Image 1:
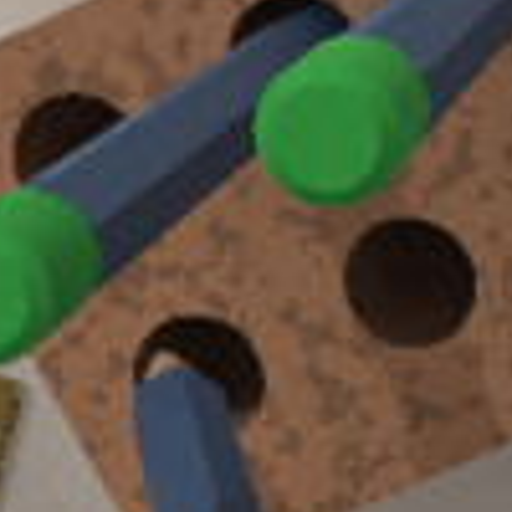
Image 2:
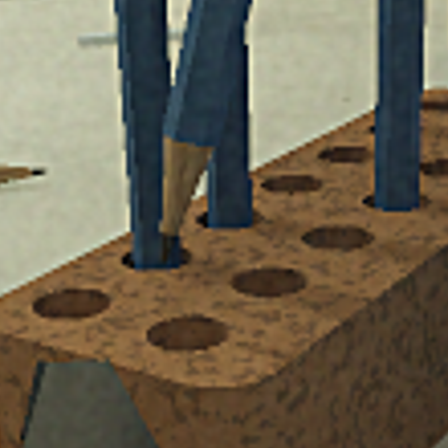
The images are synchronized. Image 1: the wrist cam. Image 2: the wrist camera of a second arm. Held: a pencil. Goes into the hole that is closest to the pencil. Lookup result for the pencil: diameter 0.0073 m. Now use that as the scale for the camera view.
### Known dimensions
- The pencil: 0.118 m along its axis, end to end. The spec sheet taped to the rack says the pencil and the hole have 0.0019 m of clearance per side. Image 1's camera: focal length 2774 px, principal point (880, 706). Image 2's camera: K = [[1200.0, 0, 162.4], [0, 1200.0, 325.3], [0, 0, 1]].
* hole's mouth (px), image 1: (198, 379)
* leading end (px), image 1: (162, 353)
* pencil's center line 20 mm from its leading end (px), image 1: (181, 424)
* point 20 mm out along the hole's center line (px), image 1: (143, 441)
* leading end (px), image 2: (163, 262)
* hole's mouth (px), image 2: (188, 333)
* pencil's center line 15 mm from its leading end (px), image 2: (188, 149)
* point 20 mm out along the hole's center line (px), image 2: (180, 186)
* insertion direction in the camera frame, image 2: [0.06, 0.91, 0.41]
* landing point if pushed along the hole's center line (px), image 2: (167, 323)
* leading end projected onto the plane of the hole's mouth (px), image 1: (185, 328)
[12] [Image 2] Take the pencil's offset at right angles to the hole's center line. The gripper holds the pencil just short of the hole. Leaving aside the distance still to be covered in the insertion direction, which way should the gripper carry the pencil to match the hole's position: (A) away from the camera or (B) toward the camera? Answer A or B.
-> B
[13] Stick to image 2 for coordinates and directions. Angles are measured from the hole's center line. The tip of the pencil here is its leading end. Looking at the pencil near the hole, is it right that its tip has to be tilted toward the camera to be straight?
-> No
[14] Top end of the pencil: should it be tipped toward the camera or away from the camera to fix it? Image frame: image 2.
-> toward
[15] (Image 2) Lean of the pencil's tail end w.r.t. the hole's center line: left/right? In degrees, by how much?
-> 16° right
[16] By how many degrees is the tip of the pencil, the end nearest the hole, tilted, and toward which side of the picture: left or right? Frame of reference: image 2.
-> 16° to the left
